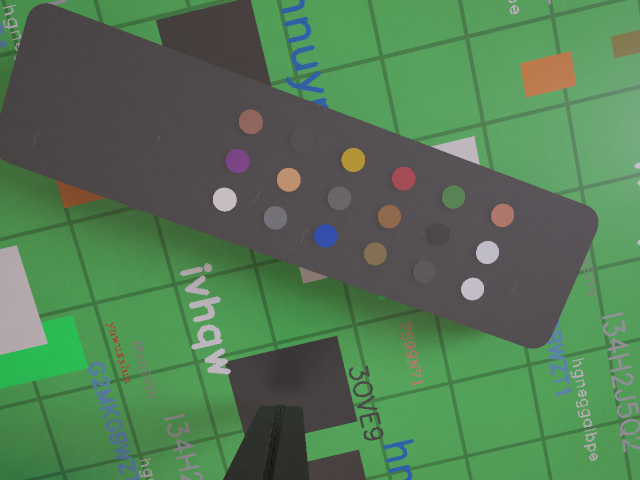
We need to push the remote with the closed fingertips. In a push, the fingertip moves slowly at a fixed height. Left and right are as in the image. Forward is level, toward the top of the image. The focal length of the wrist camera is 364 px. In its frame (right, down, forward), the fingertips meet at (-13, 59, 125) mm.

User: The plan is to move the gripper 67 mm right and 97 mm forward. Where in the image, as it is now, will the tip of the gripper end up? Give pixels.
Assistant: (487, 123)

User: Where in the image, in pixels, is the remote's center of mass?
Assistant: (302, 186)

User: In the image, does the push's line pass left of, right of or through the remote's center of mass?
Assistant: Right of it

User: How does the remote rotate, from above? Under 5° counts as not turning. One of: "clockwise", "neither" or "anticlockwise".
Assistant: anticlockwise
